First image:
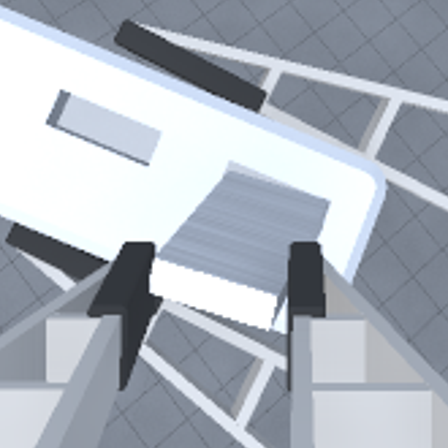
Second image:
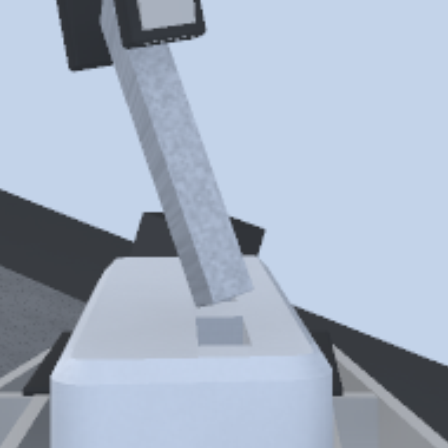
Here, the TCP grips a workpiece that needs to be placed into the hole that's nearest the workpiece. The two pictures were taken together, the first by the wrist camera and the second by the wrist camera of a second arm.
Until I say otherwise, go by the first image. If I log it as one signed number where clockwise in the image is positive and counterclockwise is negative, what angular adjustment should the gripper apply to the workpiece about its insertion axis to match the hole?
7.9°
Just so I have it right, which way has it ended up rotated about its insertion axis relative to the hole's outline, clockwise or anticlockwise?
Anticlockwise
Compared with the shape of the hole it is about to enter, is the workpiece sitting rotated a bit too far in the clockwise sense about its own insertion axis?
No
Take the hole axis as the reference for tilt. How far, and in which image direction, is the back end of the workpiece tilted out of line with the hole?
14.8° to the left
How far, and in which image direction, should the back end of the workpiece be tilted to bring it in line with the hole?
14.8° to the right
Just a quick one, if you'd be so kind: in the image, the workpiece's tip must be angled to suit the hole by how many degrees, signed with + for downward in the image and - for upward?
+14.2°
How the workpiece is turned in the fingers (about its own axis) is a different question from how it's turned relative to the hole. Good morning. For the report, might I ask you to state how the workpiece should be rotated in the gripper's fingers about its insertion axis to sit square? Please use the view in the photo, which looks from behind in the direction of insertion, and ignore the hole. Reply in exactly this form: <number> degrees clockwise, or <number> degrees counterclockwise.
13.2 degrees counterclockwise
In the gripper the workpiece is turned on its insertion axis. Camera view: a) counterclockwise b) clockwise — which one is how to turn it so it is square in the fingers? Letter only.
a
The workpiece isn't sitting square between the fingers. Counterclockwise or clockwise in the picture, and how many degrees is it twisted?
Clockwise, 13.2°
